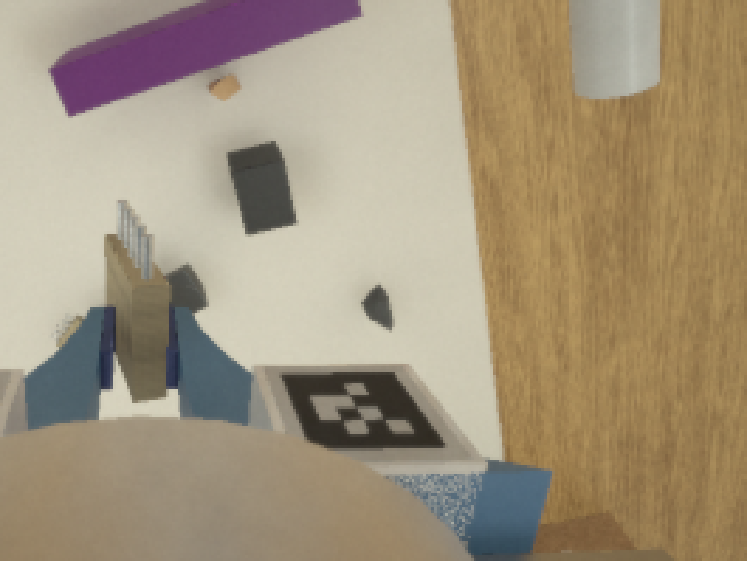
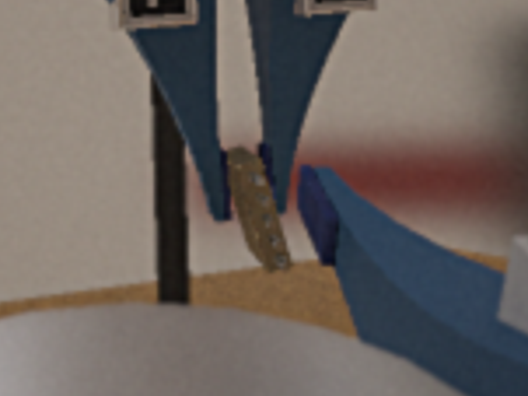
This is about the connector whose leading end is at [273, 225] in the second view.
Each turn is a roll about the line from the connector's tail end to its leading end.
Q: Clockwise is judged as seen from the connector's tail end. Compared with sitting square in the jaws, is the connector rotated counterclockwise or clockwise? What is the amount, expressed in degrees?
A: clockwise, 13 deg
